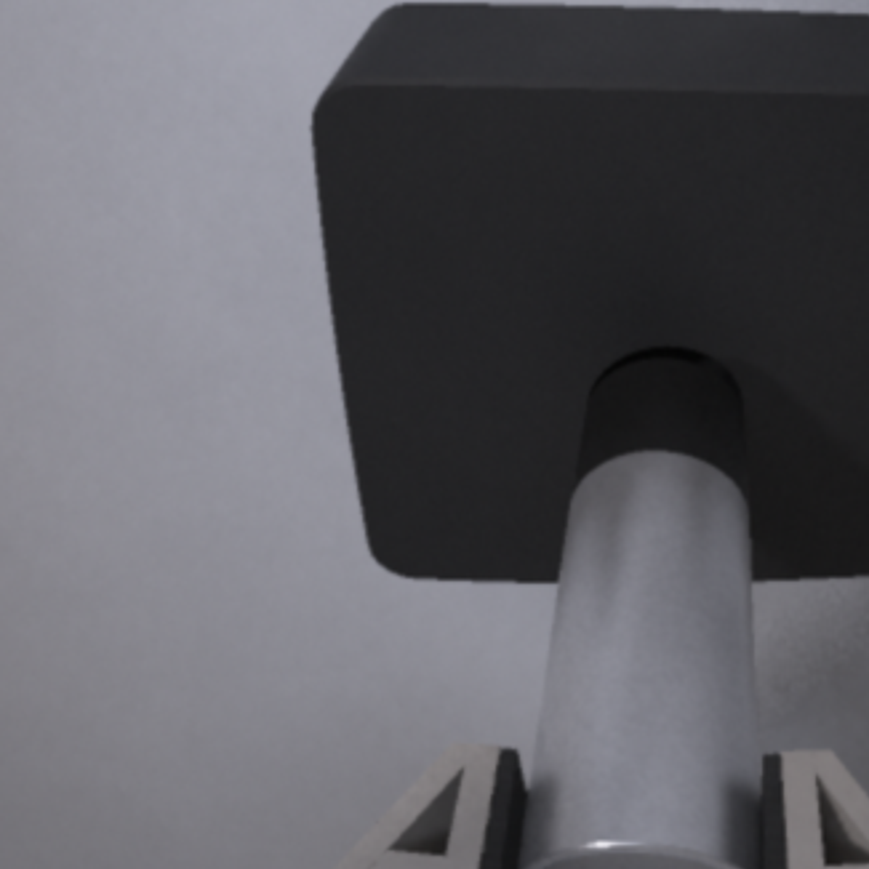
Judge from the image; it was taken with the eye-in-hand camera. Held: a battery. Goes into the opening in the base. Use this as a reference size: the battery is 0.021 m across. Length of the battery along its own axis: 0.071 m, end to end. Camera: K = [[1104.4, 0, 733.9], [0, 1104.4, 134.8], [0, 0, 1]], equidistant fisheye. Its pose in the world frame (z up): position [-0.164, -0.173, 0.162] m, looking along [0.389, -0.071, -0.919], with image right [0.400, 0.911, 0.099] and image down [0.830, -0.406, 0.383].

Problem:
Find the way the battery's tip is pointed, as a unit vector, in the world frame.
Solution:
[0.04, 0.07, -1.00]

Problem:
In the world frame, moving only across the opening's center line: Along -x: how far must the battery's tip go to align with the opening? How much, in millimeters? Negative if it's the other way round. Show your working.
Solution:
Move right ≈ 0.2 mm, along [0.38, 0.93, 0.00]
Move farther from the camera ≈ 6.5 mm, along [0.93, -0.38, 0.00]
x: 0.2 × 0.38 + 6.5 × 0.93 = 6.1 mm
So: -6.1

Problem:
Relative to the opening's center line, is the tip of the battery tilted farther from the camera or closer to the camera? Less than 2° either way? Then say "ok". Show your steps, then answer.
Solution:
If it were straight, the battery would be seen about 37° from end-on
It's seen about 37° from end-on
Its back end leans 37 - 37 = 0°
So: ok

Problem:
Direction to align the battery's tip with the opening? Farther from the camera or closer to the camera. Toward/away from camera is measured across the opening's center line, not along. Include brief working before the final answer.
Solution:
Tip at (664, 422), opening at (665, 410)
Gap along the axis ≈ 11.2 mm
Pushed straight in, it lands at (661, 374)
Its miss has a component of 37.0 px closer to the camera
Scale that way ≈ 5.69 px/mm
Offset = 37.0 / 5.69 = 6.5 mm
So: Farther

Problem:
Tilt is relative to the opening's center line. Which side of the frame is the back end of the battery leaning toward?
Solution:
Left

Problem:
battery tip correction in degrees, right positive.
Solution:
-5

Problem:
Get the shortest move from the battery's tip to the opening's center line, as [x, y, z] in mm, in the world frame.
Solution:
[6.1, -2.3, 0.0]
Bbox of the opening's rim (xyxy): [587, 346, 743, 470]
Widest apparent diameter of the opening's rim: 157 px
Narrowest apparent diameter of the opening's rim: 124 px
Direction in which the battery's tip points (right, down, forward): [-0.02, -0.38, 0.92]
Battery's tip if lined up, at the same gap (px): (669, 460)
